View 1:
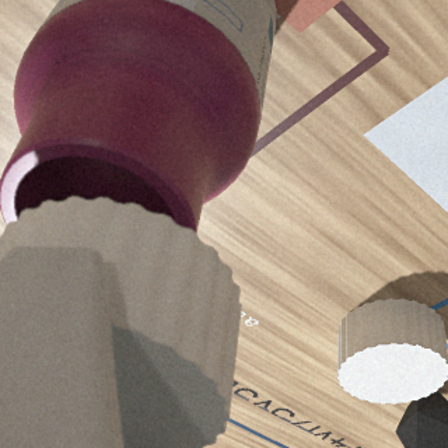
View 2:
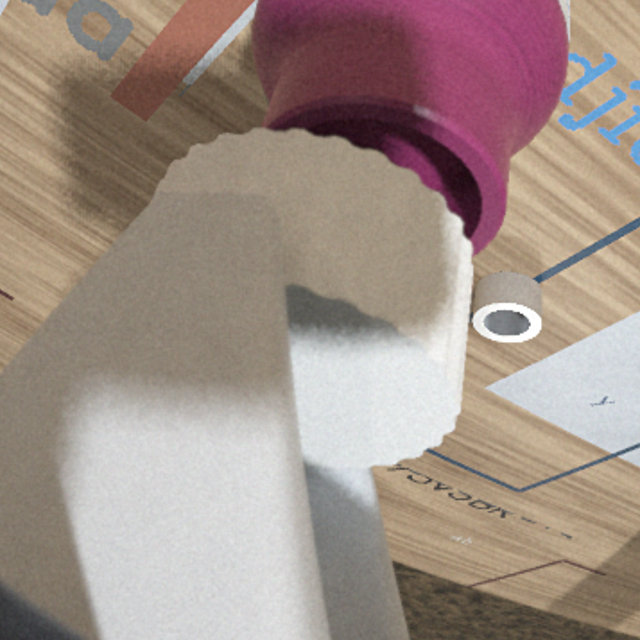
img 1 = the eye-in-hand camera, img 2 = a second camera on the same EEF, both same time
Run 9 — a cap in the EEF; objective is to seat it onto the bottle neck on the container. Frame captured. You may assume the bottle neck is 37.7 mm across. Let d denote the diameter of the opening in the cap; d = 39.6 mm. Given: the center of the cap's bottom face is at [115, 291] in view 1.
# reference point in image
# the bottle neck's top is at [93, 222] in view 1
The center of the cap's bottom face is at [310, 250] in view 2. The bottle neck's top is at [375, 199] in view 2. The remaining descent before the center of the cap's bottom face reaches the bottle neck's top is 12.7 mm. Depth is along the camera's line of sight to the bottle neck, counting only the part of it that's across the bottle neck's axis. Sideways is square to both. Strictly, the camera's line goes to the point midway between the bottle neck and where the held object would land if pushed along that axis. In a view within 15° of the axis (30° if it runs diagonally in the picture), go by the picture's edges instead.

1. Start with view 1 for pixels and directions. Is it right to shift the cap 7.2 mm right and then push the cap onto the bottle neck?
No. That move goes the wrong way. Shift the cap 7.2 mm left. Then push it straight on.
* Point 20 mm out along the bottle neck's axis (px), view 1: [64, 310]
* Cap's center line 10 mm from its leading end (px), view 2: [294, 311]
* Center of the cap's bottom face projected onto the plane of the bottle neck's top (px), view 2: [328, 180]
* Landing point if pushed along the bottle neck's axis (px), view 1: [130, 237]
